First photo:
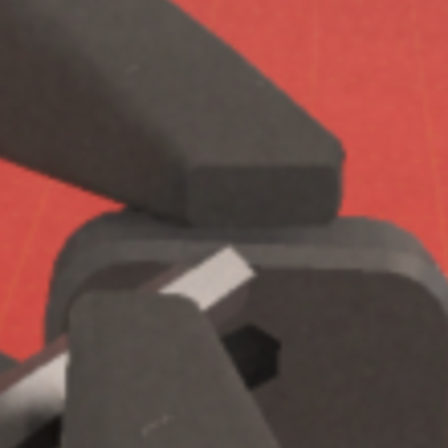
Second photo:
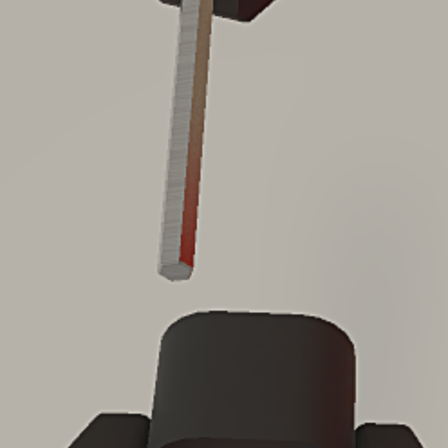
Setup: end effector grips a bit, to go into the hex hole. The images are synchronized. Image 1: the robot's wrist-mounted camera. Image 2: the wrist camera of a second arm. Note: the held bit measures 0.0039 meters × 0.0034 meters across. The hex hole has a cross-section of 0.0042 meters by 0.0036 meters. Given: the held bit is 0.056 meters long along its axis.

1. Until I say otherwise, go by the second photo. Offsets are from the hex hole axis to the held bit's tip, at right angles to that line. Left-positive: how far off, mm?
6.8 mm
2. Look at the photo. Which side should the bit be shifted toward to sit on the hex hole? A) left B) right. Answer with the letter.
B
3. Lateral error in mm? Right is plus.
-6.8 mm
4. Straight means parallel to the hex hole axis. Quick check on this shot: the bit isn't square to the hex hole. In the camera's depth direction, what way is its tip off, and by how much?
Away from the camera, 13°
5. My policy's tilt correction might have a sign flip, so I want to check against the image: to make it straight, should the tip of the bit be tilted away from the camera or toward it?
The tip should be tilted toward the camera.
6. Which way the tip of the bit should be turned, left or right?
It should be turned to the left.
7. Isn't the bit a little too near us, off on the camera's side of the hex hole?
Yes
